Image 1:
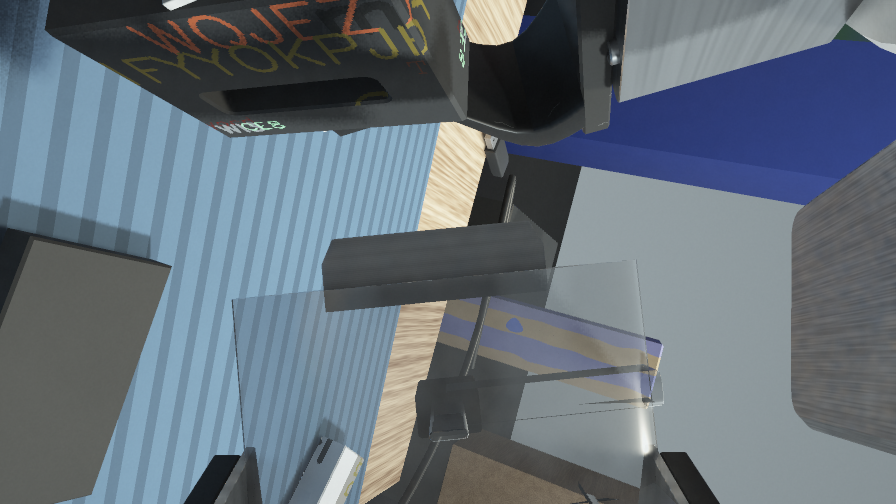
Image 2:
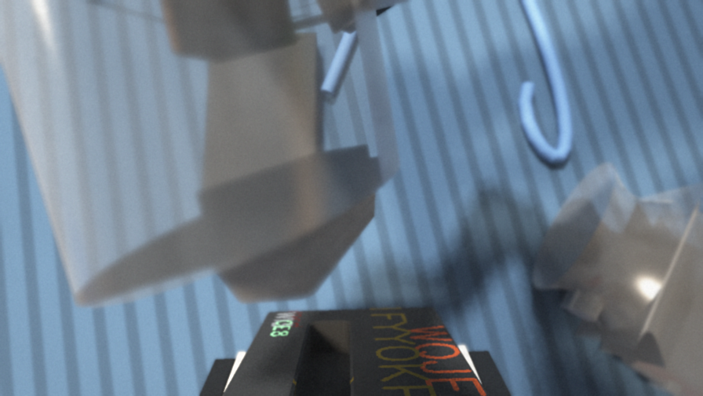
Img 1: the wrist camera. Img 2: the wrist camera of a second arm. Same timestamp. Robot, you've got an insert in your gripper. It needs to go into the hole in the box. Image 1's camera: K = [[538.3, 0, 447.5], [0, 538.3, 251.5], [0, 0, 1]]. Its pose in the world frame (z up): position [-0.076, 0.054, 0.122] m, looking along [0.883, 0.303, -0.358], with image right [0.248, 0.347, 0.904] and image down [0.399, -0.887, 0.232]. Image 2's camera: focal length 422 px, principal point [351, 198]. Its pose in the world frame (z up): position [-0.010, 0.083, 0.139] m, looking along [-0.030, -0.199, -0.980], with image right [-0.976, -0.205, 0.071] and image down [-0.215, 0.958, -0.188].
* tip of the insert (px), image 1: [430, 231]
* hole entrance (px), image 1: [294, 97]
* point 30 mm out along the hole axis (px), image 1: [278, 277]
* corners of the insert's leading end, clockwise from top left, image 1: [329, 239], [530, 220], [522, 224], [339, 242]
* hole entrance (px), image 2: [326, 353]
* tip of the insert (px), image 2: [322, 247]
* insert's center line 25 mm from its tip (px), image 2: [276, 16]
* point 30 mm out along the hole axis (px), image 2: [320, 182]
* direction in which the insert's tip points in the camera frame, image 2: [0.18, 0.97, 0.17]
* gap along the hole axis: 23.4 mm
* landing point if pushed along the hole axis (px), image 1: [437, 79]
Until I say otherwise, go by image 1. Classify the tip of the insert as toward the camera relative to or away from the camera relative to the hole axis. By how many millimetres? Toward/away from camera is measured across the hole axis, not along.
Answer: toward, 12.3 mm
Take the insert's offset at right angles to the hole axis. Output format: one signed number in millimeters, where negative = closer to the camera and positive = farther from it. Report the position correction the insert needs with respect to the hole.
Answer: 12.3
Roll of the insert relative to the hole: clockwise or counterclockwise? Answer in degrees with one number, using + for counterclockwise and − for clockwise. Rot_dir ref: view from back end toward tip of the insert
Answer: -16
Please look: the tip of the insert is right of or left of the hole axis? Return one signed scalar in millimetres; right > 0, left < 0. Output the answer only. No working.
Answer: 21.9
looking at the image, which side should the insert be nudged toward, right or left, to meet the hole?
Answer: left
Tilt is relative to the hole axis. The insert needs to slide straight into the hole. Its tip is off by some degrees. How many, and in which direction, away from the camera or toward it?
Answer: 6 degrees, toward the camera.
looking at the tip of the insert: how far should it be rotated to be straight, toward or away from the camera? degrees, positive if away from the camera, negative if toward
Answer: +6°
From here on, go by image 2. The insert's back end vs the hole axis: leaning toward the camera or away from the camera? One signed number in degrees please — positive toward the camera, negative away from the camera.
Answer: 5
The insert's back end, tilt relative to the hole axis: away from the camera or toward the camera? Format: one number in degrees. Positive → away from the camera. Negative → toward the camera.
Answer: -5
